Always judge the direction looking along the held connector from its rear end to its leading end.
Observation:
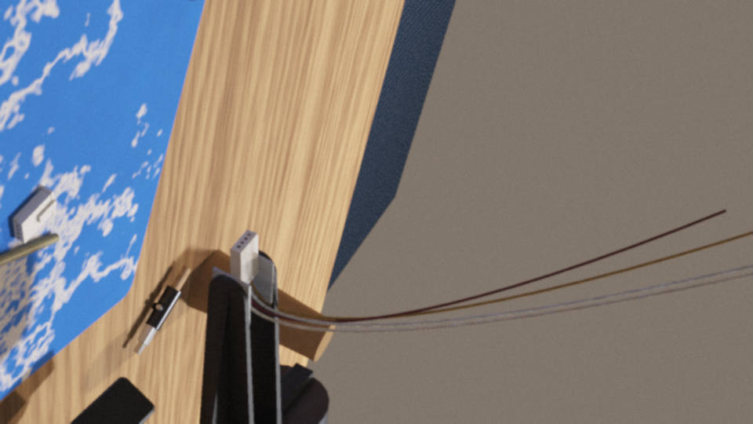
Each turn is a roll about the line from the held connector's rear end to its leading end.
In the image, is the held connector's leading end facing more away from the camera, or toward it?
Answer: toward

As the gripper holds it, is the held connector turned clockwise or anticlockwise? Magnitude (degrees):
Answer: clockwise, 6°
